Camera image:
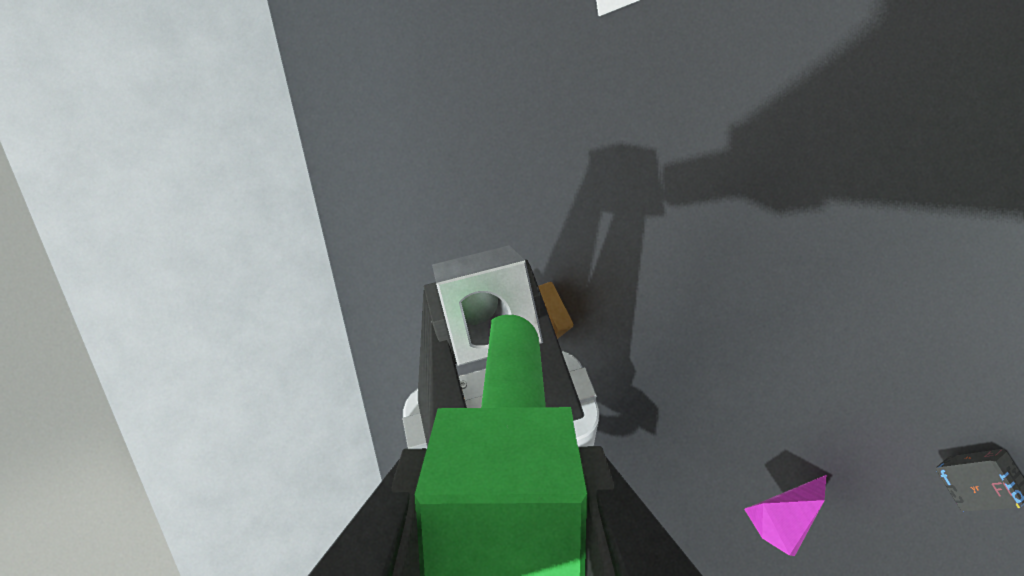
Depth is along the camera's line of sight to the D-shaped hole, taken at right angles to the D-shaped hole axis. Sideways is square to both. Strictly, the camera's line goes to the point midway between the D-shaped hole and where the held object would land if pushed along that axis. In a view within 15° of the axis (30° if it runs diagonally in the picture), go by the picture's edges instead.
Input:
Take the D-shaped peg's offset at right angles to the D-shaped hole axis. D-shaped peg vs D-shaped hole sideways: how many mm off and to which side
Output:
5.1 mm, right
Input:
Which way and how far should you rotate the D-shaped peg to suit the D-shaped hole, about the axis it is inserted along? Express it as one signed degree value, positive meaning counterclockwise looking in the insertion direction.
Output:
+11°
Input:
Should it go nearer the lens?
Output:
Yes
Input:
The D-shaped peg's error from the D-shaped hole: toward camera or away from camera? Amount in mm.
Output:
Away from camera, 4.9 mm.
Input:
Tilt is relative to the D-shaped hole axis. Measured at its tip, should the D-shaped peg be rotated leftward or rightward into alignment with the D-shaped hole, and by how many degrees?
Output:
Leftward, 11°
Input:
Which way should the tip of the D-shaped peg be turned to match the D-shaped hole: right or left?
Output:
Left
